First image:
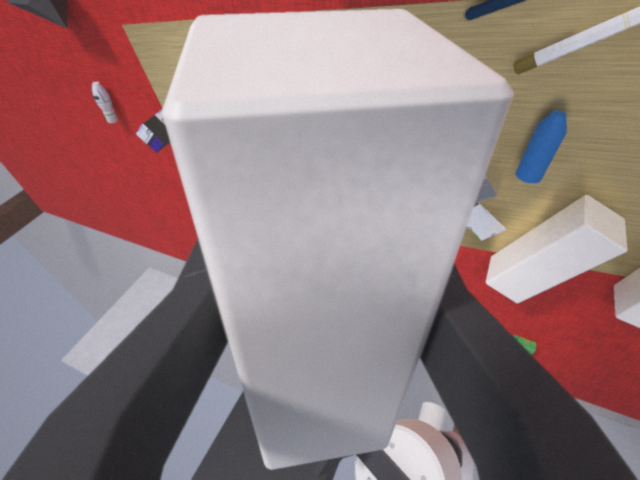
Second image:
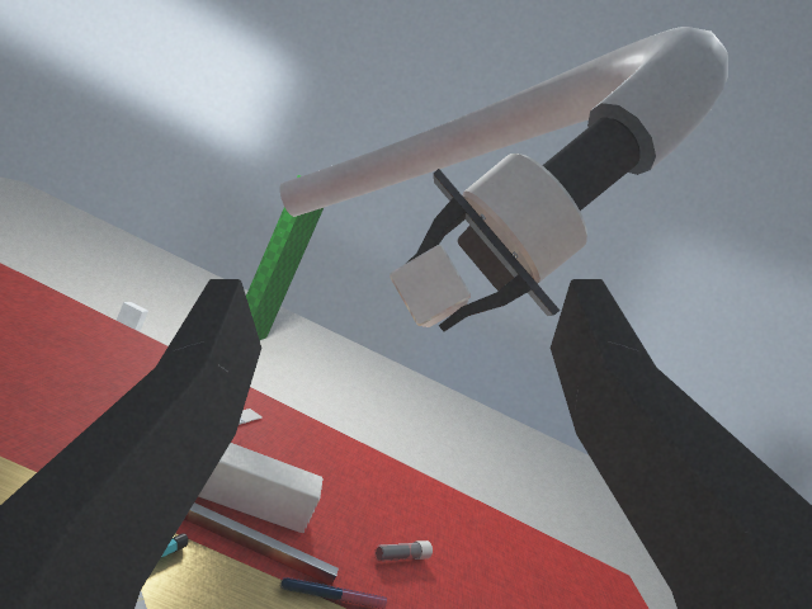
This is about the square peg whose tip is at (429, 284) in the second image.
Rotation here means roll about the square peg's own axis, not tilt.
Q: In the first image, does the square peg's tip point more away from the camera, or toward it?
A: Away
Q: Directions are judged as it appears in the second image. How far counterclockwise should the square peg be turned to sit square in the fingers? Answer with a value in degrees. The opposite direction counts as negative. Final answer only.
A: 9
